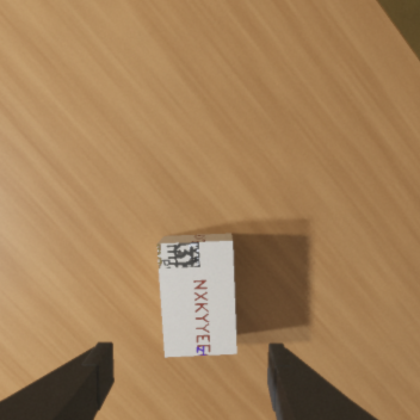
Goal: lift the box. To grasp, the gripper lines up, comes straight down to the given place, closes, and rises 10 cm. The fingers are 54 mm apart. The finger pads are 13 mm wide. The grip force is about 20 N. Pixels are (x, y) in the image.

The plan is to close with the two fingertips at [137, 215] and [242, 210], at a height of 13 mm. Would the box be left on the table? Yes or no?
Yes
